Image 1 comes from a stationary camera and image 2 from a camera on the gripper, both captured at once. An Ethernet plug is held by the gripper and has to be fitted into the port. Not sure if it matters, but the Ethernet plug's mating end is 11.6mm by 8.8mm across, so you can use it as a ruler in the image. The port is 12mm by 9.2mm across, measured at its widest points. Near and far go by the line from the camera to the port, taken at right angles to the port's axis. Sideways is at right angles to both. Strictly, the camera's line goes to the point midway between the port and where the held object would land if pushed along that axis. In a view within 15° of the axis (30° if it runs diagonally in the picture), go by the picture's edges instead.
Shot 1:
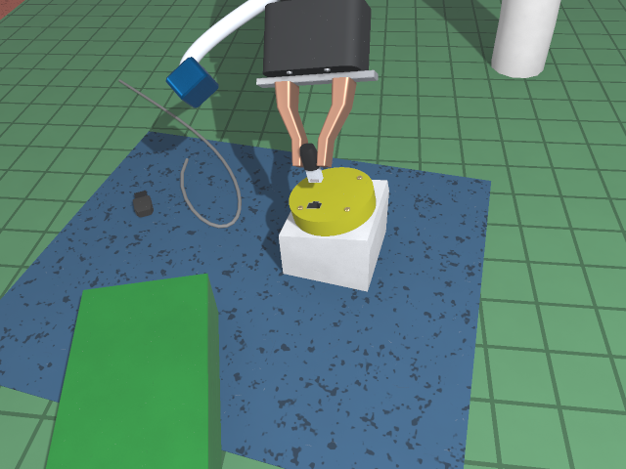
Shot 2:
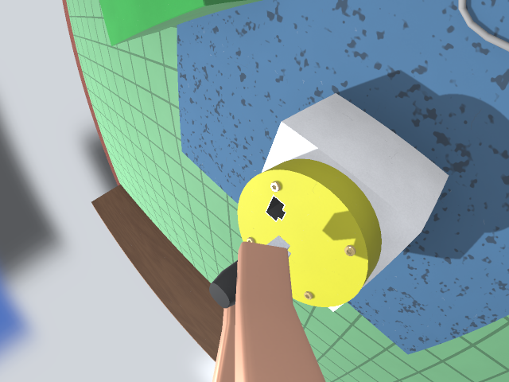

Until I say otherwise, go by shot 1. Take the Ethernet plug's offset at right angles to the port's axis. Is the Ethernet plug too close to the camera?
No.

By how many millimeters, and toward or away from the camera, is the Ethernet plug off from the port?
14.5 mm away from the camera.

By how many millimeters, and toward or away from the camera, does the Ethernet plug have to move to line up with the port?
14.5 mm toward the camera.

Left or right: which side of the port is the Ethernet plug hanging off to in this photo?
right

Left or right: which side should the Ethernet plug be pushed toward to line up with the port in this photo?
left

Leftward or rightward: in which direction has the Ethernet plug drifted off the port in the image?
Rightward
